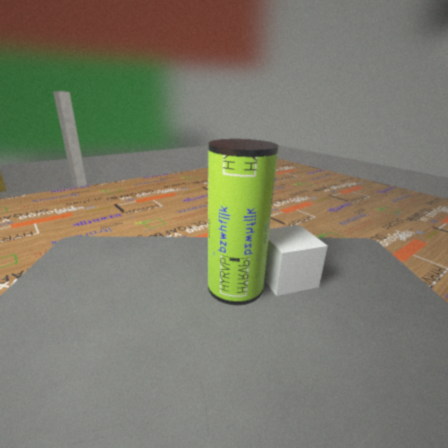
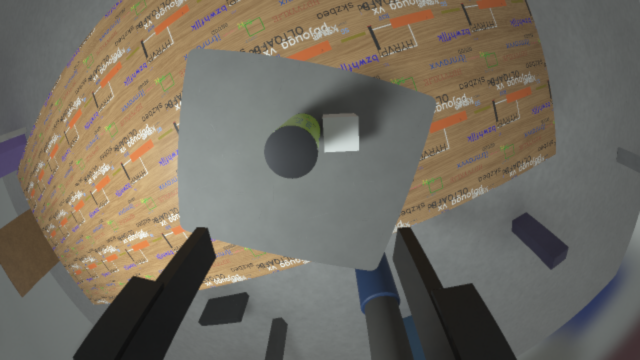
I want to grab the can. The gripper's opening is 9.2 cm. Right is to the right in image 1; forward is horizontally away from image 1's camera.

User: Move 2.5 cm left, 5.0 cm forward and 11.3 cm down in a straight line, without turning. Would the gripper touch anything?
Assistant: No
